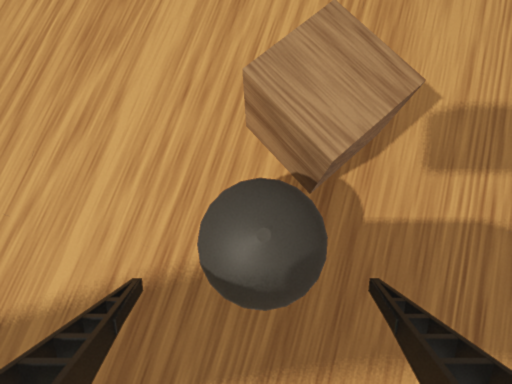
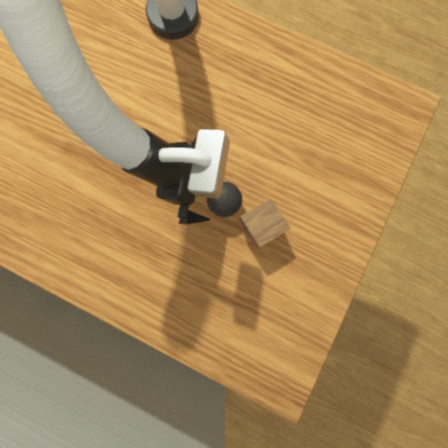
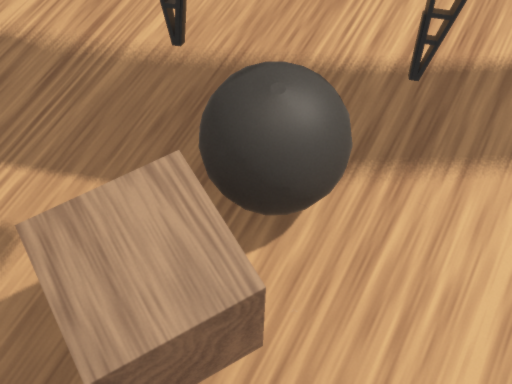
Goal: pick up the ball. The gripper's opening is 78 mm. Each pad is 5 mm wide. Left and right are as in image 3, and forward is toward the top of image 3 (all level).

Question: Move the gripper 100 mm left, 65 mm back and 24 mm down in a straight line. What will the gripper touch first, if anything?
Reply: The ball
